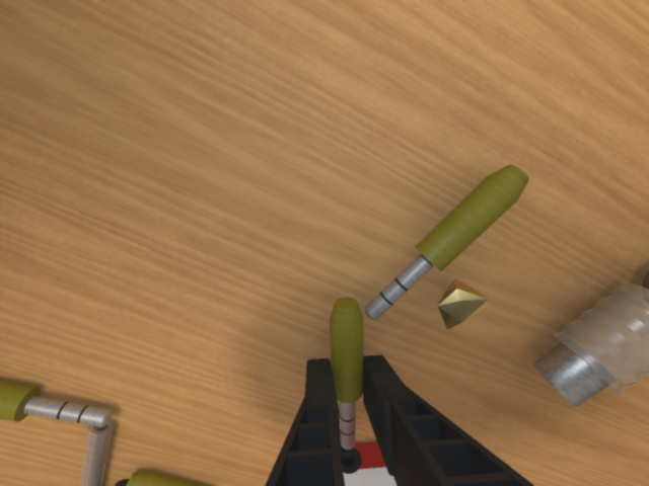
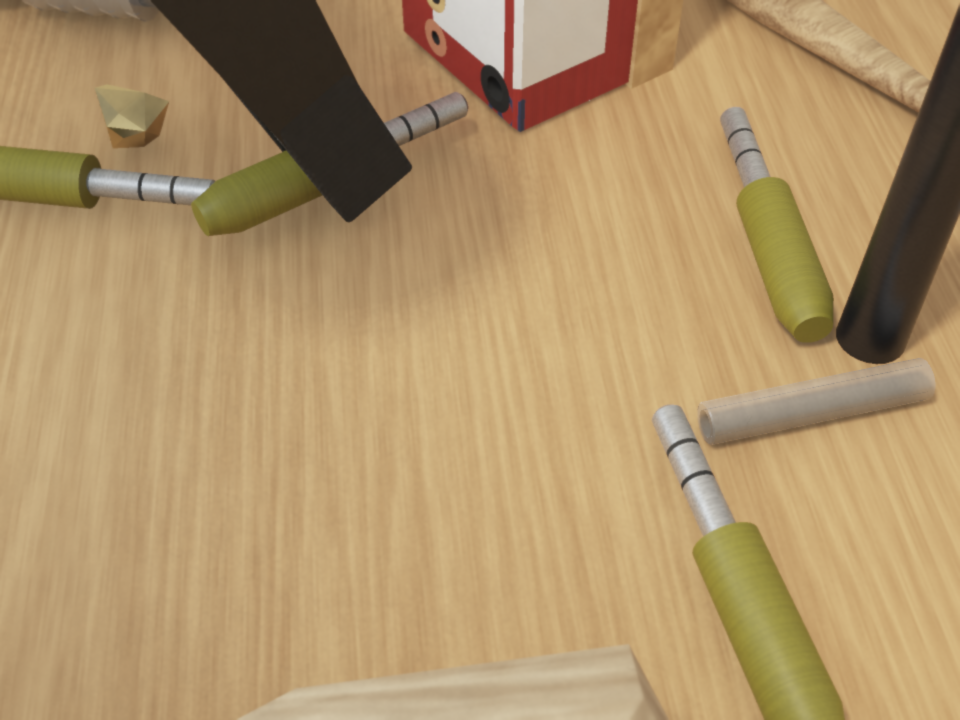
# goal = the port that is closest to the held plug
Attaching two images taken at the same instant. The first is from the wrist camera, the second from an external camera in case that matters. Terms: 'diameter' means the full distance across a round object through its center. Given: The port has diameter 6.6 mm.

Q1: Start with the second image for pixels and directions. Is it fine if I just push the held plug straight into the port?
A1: Yes. It's lined up and straight, so guide it straight in.
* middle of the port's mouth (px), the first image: [347, 459]
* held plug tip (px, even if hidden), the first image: [347, 444]
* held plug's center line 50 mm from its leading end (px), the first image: [346, 349]
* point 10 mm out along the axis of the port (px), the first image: [347, 443]
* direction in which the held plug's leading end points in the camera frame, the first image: [0.03, 0.94, 0.34]
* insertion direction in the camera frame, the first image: [0.03, 0.94, 0.34]
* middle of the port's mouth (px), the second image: [494, 88]
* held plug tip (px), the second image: [463, 102]
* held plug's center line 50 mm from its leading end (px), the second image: [281, 183]
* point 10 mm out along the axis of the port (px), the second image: [461, 103]
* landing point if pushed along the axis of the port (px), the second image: [494, 88]
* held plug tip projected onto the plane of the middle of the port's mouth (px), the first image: [347, 459]
